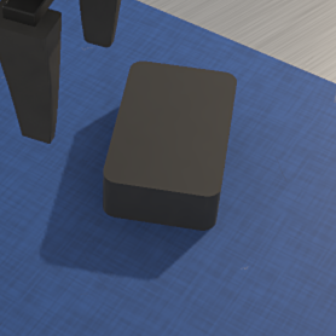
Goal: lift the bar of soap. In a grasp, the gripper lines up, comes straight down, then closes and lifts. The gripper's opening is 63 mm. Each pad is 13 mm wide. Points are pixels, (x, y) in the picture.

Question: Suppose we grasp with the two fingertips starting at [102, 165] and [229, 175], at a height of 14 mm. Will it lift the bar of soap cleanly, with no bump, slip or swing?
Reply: Yes.
